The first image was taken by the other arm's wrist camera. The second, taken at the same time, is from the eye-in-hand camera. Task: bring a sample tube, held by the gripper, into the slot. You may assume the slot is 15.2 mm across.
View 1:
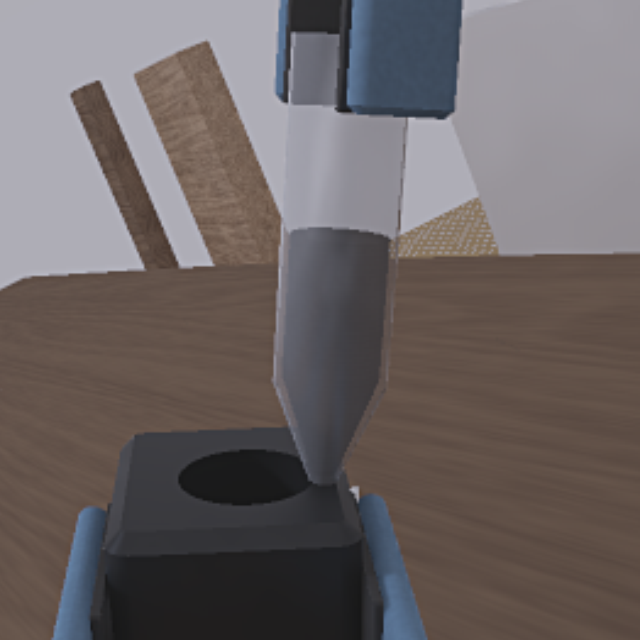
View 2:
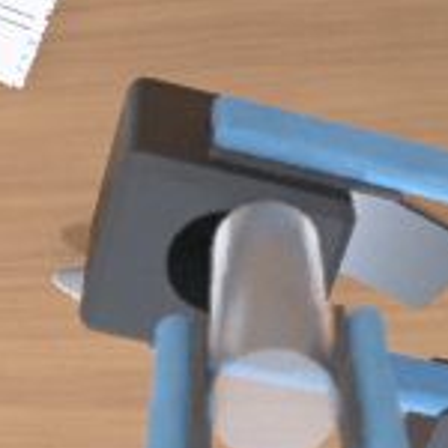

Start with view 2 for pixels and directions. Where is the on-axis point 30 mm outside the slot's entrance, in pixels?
(231,403)
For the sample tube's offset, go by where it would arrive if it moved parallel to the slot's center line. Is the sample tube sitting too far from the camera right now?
No
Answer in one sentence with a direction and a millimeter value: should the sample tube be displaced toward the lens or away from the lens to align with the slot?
It should be displaced 6.9 mm away from the lens.
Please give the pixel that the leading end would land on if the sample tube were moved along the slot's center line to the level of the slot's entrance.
(264,213)
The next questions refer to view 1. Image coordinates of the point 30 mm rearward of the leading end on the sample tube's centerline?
(342,203)
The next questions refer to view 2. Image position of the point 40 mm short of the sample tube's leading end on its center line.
(272,370)
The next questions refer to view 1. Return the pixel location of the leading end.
(323,480)
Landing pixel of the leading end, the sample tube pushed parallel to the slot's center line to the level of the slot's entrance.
(323,482)
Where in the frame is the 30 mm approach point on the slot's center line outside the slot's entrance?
(236,206)
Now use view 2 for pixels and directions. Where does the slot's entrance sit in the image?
(225,264)
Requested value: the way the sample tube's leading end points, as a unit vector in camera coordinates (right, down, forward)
[-0.06, -0.43, 0.90]
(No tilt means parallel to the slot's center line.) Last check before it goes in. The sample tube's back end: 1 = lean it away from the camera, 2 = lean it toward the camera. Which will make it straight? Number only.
1
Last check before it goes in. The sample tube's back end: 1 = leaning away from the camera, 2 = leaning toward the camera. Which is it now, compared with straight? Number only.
2
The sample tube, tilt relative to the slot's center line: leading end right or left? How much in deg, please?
right, 1°
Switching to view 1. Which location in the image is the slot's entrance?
(246,475)
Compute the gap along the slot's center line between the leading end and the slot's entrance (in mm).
0.3 mm
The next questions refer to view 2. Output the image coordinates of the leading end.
(265,214)
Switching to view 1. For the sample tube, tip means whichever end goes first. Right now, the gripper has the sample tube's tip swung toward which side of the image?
Left
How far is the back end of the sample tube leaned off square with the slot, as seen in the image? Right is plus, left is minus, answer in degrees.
5°
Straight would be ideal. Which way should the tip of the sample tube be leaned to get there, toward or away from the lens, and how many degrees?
Away from the lens, 3°
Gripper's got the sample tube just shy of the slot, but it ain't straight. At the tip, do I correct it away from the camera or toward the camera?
Away
